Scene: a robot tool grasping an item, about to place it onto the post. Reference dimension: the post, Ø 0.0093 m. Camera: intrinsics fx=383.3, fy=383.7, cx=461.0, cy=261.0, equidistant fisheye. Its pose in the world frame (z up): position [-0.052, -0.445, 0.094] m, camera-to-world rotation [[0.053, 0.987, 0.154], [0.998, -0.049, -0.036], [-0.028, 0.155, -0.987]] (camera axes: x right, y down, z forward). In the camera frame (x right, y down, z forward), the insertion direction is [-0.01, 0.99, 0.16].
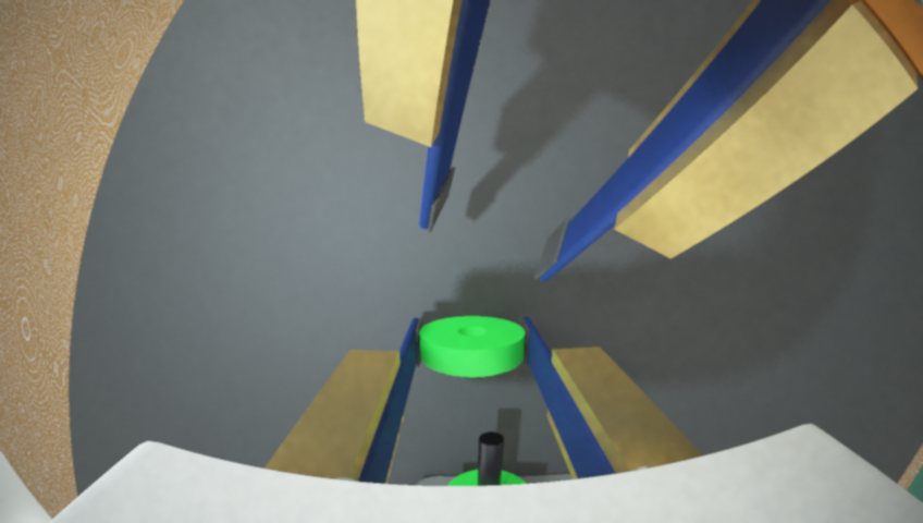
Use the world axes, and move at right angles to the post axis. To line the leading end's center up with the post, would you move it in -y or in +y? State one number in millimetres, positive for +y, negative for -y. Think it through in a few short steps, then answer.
Move right ≈ 7.8 mm, along [0.06, 1.00, 0.04]
Move away from the camera ≈ -5.7 mm, along [0.00, 0.04, -1.00]
y: 7.8 × 1.0 + -5.7 × 0.04 = 7.6 mm
Answer: 7.6

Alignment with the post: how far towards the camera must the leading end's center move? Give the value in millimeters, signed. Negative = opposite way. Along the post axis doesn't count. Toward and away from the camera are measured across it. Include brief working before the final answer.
Leading end at [472, 355], post at [491, 438]
Gap along the axis ≈ 31.1 mm
Pushed straight on, it lands at [470, 429]
Its miss has a component of 8.5 px away from the camera
Scale that way ≈ 1.49 px/mm
Offset = 8.5 / 1.49 = 5.7 mm
Answer: 5.7

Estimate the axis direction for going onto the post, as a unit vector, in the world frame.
[1.00, -0.06, 0.00]

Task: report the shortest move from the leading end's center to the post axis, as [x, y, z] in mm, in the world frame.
[0.4, 7.5, 6.0]

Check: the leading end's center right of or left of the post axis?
Left

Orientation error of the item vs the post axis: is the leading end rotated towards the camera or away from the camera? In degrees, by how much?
1° towards
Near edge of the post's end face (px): [491, 445]
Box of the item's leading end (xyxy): [420, 338, 523, 377]
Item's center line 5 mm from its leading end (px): [472, 342]
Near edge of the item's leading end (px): [469, 377]
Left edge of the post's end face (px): [478, 438]
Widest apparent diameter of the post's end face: 25 px
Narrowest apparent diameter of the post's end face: 14 px
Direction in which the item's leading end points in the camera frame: [0.00, 0.99, 0.14]
